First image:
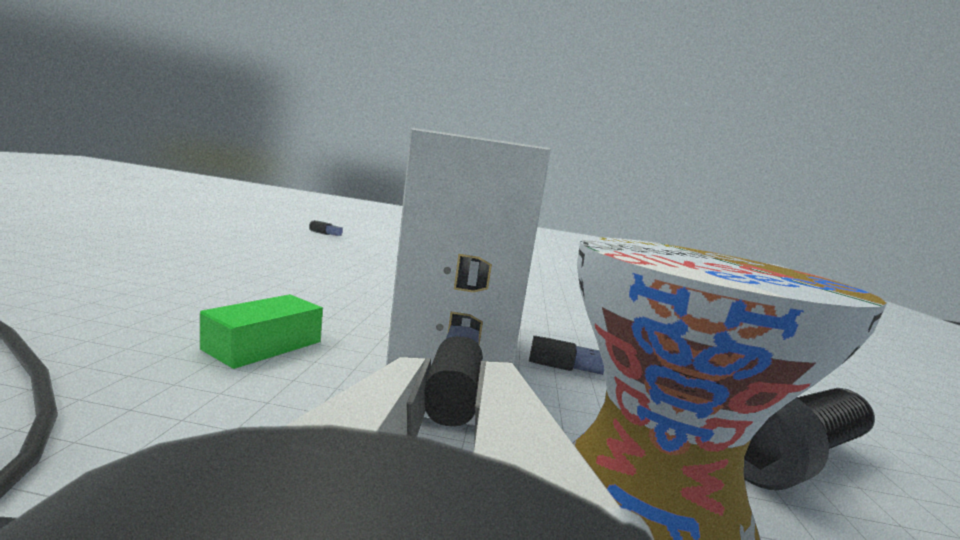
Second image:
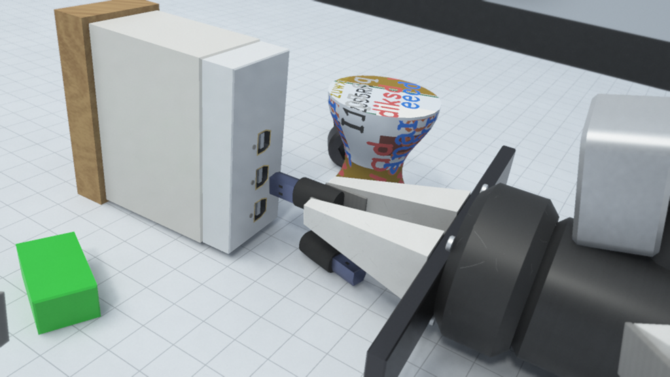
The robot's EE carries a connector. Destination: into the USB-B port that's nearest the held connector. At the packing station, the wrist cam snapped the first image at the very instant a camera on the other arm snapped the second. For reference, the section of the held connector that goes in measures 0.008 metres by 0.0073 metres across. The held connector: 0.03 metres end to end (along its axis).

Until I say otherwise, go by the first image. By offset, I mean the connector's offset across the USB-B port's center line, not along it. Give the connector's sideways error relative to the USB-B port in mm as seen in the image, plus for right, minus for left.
+0.6 mm

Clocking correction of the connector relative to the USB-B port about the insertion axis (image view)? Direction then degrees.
CW 7 deg

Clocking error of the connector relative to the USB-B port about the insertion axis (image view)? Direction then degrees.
CCW 7 deg
